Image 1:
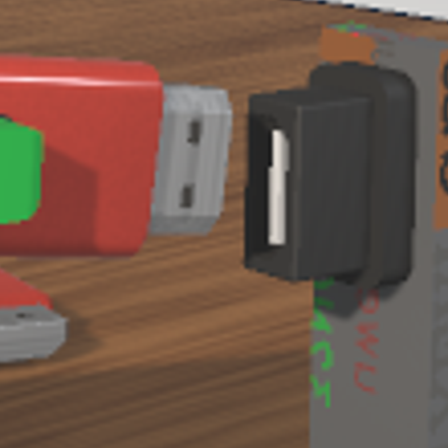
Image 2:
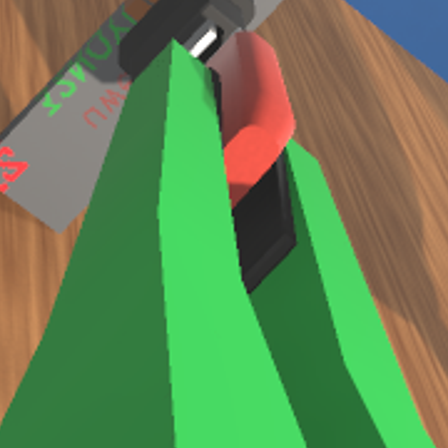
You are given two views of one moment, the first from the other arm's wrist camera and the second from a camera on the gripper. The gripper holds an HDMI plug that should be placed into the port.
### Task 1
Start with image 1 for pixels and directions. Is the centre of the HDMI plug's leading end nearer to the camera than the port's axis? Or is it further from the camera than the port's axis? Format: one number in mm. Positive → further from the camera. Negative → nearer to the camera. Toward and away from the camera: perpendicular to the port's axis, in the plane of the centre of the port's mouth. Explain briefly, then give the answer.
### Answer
Image 1: tip at (216, 160), port at (269, 188)
Image 2: tip at (217, 72), port at (188, 61)
Let g be the gap along the axis, d the offset away from image 1's camera, and s the offset downward in image 1
s ≈ -3.4 mm
In image 1 it looks 4.7 mm out along the axis: 0.77 g + 0.64 d = 4.7
In image 2 it looks 4.0 mm across the axis (right is positive): -0.85 d - 0.52 s = 4.0
Solving: g = 8.3 mm, d = -2.6 mm
So: -2.6
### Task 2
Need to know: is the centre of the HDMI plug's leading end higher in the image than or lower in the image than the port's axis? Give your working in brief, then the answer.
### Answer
Tip at (216, 160), port at (269, 188)
Gap along the axis ≈ 8.4 mm
Pushed straight in, it lands at (281, 151)
Its miss has a component of 34.9 px toward the top of the picture
Scale that way ≈ 10.21 px/mm
Offset = 34.9 / 10.21 = 3.4 mm
So: Higher
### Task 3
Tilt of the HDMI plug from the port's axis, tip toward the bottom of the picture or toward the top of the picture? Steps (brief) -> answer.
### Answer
Tip at (216, 160)
10 mm back along its center line: (128, 158)
If it were straight, that would be at (135, 173)
The difference has a component of 15.3 px toward the top of the picture
At about 10.63 px/mm, that's 15.3 / 10.63 = 1.4 mm
Its rear end leans asin(1.4 / 10) = 8° that way, so its tip points toward the bottom of the picture
So: Down
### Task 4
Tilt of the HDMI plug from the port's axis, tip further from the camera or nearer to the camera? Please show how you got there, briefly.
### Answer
Tip at (216, 160)
10 mm back along its center line: (128, 158)
If it were straight, that would be at (135, 173)
The difference has a component of 6.3 px further from the camera
At about 6.43 px/mm, that's 6.3 / 6.43 = 1.0 mm
Its rear end leans asin(1.0 / 10) = 6° that way, so its tip points nearer to the camera
So: Nearer
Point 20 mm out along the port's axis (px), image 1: (109, 213)
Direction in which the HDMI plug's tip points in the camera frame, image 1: [0.81, 0.12, 0.58]
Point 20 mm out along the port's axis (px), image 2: (194, 120)
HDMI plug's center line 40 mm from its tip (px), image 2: (228, 155)
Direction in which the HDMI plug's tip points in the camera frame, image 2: [-0.09, -0.11, 0.99]
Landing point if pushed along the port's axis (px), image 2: (214, 49)
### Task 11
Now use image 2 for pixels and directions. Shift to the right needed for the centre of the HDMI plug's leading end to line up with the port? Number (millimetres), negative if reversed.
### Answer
-4.1
